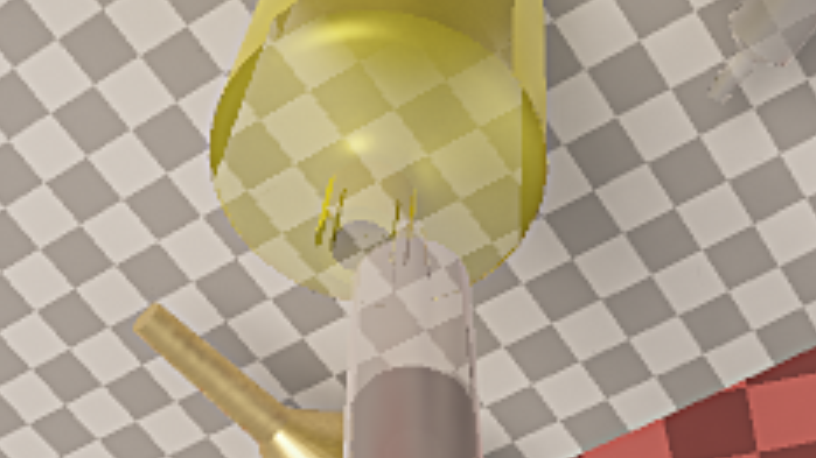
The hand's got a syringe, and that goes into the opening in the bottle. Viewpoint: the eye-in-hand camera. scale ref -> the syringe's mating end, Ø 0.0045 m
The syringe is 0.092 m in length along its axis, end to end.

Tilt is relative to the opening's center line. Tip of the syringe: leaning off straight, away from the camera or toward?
Away
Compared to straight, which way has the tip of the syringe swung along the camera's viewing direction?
Away from the camera
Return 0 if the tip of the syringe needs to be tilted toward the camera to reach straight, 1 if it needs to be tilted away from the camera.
0
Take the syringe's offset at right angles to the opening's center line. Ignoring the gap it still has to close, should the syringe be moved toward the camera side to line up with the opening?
No
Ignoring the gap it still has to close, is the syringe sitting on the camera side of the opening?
Yes
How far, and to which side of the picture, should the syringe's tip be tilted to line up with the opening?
4° to the right
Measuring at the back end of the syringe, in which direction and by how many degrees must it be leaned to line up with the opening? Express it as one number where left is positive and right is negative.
+4°
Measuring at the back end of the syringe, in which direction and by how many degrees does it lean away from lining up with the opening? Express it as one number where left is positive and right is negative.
-4°
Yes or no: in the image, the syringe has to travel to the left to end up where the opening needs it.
Yes
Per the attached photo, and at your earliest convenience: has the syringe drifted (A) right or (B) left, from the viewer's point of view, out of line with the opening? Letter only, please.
A
